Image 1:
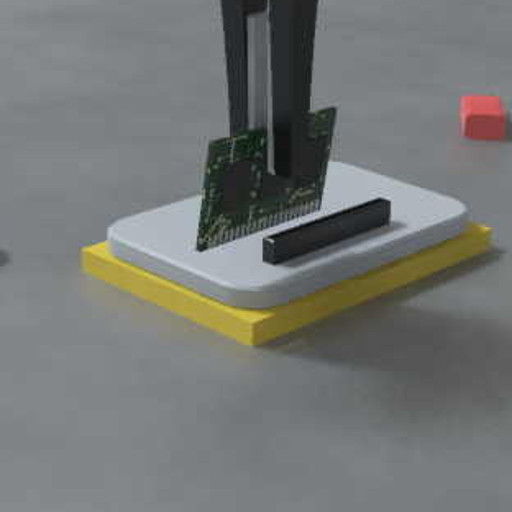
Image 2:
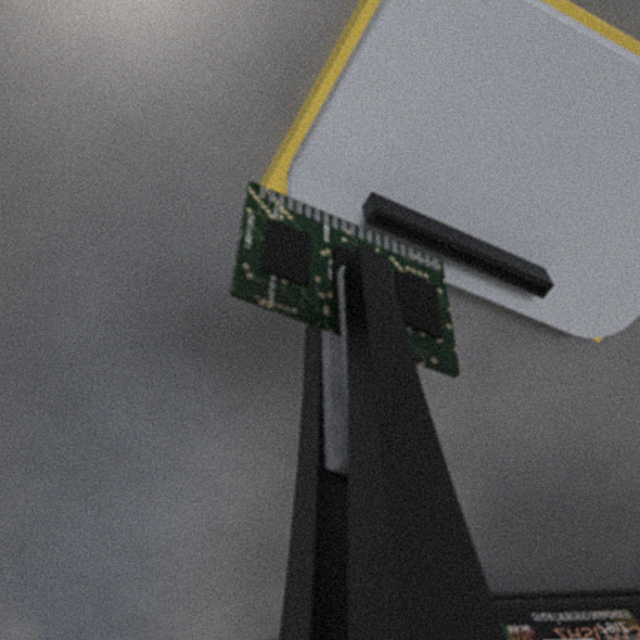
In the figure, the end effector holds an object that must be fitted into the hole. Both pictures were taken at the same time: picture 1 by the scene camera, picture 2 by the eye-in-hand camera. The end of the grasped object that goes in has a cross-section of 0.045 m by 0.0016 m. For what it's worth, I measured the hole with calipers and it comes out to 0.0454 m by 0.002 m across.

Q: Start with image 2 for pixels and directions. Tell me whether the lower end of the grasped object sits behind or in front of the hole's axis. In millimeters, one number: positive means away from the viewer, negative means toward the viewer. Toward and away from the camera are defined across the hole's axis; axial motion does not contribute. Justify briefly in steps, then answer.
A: Image 2: leading end at [348, 224], hole at [463, 256]
Image 1: leading end at [260, 229], hole at [329, 218]
Let g be the gap along the axis, d the offset away from image 2's camera, and s the offset to the right in image 2
s ≈ -21.6 mm
In image 2 it looks -14.2 mm out along the axis: 0.61 g + 0.79 d + 0.09 s = -14.2
In image 1 it looks -3.8 mm out along the axis: 0.94 g + 0.02 d + 0.35 s = -3.8
Solving: g = 4.4 mm, d = -18.9 mm
Answer: -18.9
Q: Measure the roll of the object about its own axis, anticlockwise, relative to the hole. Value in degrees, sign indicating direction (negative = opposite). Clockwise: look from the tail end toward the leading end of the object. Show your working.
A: Across its leading end, its midline runs from [250, 183] to [439, 261]
Matched to the hole, that would run from [250, 182] to [438, 262]
So it's rolled about 1° anticlockwise
Answer: +1
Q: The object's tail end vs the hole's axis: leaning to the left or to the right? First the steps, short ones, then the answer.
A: Leading end at [348, 224]
10 mm back along its center line: [348, 257]
If it were straight, that would be at [352, 251]
The difference has a component of 5.7 px to the left
At about 5.13 px/mm, that's 5.7 / 5.13 = 1.1 mm
Its tail end leans asin(1.1 / 10) = 6° that way, so its leading end points to the right
Answer: Left
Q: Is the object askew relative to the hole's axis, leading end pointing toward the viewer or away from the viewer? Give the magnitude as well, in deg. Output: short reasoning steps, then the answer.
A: If it were straight, the object would be seen about 33° from end-on
It's seen about 40° from end-on
Its tail end leans 40 - 33 = 7° away from the viewer, so its leading end points toward the viewer
Answer: Toward, 7°
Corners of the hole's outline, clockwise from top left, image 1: [268, 237], [380, 198], [385, 200], [274, 239]
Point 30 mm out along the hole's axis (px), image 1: [333, 113]
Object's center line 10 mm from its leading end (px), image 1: [265, 195]
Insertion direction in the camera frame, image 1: [-0.04, 0.92, 0.39]
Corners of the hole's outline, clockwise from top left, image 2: [377, 214], [547, 288], [542, 294], [372, 221]
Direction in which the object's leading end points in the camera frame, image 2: [0.03, -0.64, 0.76]
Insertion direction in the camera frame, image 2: [-0.04, -0.53, 0.84]
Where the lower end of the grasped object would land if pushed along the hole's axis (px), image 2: [346, 213]
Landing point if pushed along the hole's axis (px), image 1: [259, 245]
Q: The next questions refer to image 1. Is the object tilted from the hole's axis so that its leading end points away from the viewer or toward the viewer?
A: Away
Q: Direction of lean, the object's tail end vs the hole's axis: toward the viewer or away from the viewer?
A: Toward
